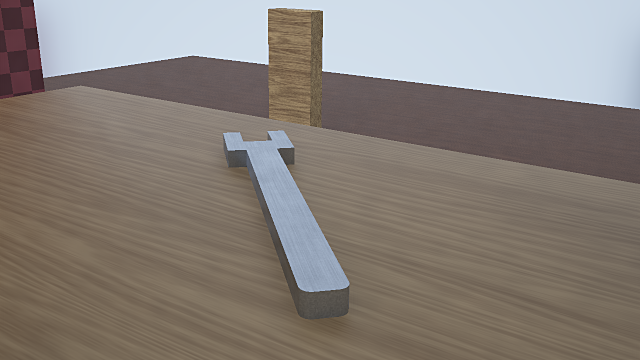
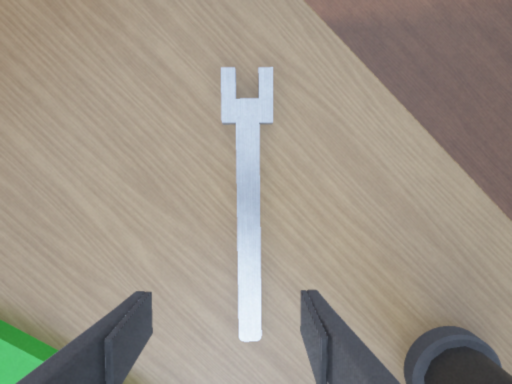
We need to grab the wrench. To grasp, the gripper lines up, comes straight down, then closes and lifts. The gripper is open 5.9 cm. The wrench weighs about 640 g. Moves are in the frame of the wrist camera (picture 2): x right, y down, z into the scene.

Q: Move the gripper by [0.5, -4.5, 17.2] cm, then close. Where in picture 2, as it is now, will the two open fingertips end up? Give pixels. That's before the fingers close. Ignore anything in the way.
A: [218, 195] and [279, 195]

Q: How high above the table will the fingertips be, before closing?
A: 0.7 cm

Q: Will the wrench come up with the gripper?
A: Yes.
